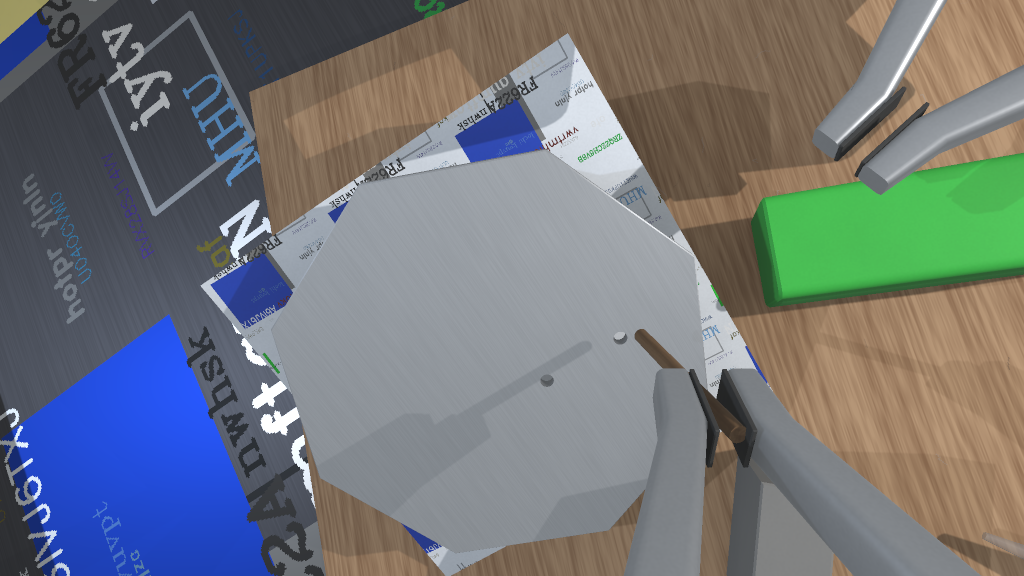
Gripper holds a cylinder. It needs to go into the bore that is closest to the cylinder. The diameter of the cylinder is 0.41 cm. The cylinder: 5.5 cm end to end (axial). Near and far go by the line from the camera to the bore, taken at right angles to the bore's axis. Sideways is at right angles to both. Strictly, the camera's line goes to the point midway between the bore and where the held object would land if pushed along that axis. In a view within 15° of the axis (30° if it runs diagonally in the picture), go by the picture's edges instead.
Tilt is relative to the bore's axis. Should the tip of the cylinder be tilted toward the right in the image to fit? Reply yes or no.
yes
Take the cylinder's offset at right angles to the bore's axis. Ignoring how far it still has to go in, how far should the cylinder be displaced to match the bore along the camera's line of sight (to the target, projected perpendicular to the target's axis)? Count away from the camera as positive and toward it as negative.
+3.4 mm
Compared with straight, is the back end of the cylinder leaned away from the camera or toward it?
Away from the camera
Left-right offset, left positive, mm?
-6.0 mm
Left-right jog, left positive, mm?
6.0 mm
